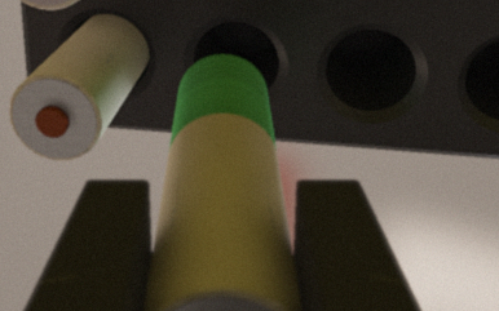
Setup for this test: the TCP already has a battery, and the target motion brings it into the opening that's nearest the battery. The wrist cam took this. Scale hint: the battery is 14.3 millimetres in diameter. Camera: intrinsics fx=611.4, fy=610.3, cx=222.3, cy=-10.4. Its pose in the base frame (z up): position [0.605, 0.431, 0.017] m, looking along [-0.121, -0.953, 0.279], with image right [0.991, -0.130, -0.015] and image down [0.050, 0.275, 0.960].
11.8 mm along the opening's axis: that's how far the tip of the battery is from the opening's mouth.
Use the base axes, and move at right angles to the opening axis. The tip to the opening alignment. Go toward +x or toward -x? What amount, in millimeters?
+x, 0.7 mm

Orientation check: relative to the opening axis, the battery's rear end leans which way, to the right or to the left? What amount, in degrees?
Right, 7°

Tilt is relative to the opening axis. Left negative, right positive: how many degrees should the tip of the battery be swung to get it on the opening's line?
7°

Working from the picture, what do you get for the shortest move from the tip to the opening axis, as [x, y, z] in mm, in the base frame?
[0.7, 0.0, -0.1]

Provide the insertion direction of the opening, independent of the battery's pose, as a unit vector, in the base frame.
[0.00, -1.00, 0.00]

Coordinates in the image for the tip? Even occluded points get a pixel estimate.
(222, 94)

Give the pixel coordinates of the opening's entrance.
(235, 65)

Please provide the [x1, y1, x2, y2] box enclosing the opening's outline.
[192, 24, 278, 105]

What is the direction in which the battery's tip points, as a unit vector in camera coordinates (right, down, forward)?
[0.00, -0.28, 0.96]

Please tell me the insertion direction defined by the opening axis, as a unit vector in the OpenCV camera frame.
[0.13, -0.27, 0.95]

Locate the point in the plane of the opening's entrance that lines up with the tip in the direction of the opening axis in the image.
(231, 65)

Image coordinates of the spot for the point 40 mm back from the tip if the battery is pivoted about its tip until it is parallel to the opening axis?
(170, 270)
